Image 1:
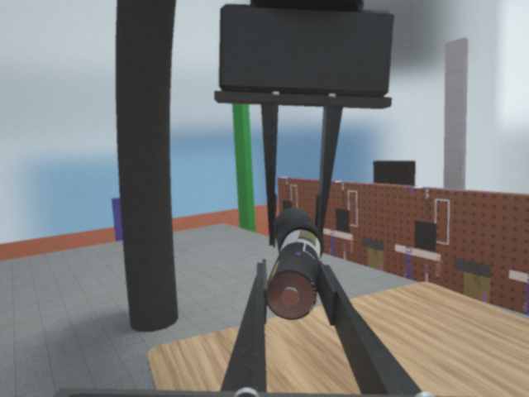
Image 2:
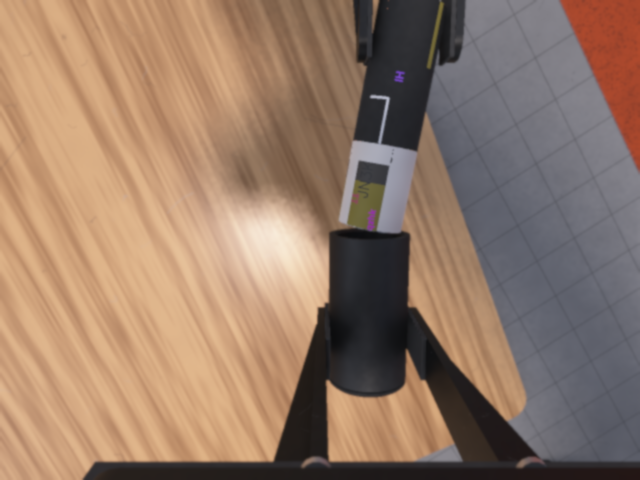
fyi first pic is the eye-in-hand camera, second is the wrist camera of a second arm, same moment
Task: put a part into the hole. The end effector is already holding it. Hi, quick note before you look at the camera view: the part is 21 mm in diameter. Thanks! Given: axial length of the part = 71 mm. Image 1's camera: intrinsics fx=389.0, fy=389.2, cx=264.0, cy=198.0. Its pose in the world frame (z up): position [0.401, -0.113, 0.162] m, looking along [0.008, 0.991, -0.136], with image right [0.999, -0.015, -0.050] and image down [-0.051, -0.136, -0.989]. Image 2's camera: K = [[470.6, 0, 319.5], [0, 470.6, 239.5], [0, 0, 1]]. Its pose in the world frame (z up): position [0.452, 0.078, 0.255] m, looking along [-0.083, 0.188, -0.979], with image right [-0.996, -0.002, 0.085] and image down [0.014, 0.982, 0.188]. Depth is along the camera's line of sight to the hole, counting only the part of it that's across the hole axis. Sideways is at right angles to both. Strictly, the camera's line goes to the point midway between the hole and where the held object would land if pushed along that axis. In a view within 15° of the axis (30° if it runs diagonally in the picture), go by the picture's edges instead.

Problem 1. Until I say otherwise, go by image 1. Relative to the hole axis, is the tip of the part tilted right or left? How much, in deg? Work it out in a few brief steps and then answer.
Tip at (301,247)
50 mm back along its center line: (294,278)
If it were straight, that would be at (314,279)
The difference has a component of 17.7 px left
At about 2.25 px/mm, that's 17.7 / 2.25 = 7.9 mm
Its tail end leans asin(7.9 / 50) = 9° that way, so its tip points right
Final answer: right, 9 degrees

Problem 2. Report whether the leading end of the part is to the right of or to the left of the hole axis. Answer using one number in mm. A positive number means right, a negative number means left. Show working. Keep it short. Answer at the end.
Tip at (301,247), hole at (301,246)
Gap along the axis ≈ 2.2 mm
Pushed straight in, it lands at (301,246)
Its miss has a component of 0.1 px right
Scale that way ≈ 1.73 px/mm
Offset = 0.1 / 1.73 = 0.1 mm
Final answer: 0.1

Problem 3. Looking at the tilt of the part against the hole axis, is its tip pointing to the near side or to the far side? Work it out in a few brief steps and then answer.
Tip at (301,247)
50 mm back along its center line: (294,278)
If it were straight, that would be at (314,279)
The difference has a component of 7.8 px to the near side
At about 2.14 px/mm, that's 7.8 / 2.14 = 3.6 mm
Its tail end leans asin(3.6 / 50) = 4° that way, so its tip points to the far side
Final answer: far side

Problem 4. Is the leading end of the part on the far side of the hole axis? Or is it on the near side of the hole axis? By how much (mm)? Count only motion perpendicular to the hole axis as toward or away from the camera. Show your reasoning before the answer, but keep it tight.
Image 1: tip at (301,247), hole at (301,246)
Image 2: tip at (369,226), hole at (369,233)
Let g be the gap along the axis, d the offset away from image 1's camera, and s the offset to the right in image 1
s ≈ 0.0 mm
In image 1 it looks 0.8 mm out along the axis: 0.3 g + 0.96 d = 0.8
In image 2 it looks 2.2 mm out along the axis: 0.99 g + 0.13 d - 0.07 s = 2.2
Solving: g = 2.2 mm, d = 0.1 mm
Final answer: far side, 0.1 mm

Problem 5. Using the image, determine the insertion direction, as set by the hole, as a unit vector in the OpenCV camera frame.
[-0.02, -0.16, 0.99]

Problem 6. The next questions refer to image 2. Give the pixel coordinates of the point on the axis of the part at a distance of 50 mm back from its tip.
(399,71)

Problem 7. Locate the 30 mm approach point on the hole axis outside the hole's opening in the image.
(370,141)

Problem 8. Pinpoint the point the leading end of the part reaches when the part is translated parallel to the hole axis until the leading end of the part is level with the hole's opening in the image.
(368,233)
